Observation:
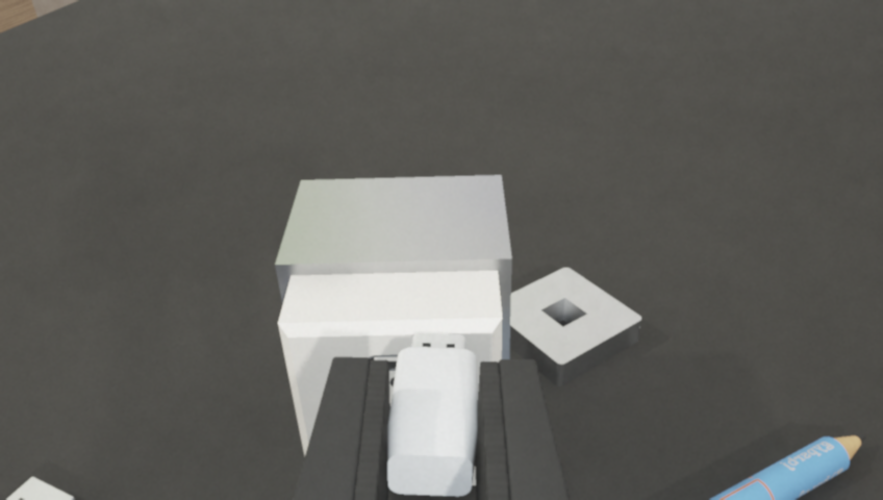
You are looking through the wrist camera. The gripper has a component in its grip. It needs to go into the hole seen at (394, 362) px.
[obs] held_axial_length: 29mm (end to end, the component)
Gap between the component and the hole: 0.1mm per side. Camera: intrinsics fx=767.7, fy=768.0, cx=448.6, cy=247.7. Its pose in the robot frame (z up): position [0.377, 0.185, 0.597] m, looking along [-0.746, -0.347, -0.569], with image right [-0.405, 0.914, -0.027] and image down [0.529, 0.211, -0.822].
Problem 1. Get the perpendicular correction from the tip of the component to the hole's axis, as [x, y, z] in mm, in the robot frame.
[3.1, -6.8, -5.9]

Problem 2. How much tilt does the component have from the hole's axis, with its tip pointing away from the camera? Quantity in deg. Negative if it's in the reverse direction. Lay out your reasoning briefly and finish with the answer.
Tip at (439, 339)
20 mm back along its center line: (433, 427)
If it were straight, that would be at (438, 438)
The difference has a component of 10.1 px toward the camera
At about 5.15 px/mm, that's 10.1 / 5.15 = 2.0 mm
Its back end leans asin(2.0 / 20) = 6° that way, so its tip points away from the camera
=> 6

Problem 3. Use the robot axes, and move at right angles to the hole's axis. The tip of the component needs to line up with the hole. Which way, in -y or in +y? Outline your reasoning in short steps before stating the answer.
Move right ≈ -6.9 mm, along [-0.41, 0.91, -0.08]
Move away from the camera ≈ 6.5 mm, along [0.03, -0.08, -1.00]
y: -6.9 × 0.91 + 6.5 × -0.08 = -6.8 mm
=> -y

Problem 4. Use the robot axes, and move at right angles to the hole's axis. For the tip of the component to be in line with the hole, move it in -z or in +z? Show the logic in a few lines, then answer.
Move right ≈ -6.9 mm, along [-0.41, 0.91, -0.08]
Move away from the camera ≈ 6.5 mm, along [0.03, -0.08, -1.00]
z: -6.9 × -0.08 + 6.5 × -1.0 = -5.9 mm
=> -z

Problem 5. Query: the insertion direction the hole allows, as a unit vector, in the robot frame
[-0.91, -0.41, 0.00]

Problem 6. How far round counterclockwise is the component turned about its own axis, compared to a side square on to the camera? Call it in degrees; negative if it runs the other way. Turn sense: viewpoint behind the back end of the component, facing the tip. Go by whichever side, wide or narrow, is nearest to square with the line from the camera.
2

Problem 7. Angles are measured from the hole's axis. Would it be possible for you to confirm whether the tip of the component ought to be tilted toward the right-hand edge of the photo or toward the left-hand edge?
It ought to be tilted toward the left-hand edge.

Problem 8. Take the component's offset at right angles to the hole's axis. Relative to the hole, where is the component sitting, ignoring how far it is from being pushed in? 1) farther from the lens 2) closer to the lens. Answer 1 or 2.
2

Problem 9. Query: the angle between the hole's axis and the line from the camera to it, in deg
43°

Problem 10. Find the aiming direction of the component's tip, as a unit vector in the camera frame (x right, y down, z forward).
[0.03, -0.48, 0.87]

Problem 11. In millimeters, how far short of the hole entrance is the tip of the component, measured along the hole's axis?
1.2 mm

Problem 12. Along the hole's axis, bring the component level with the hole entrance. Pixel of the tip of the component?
(439, 334)
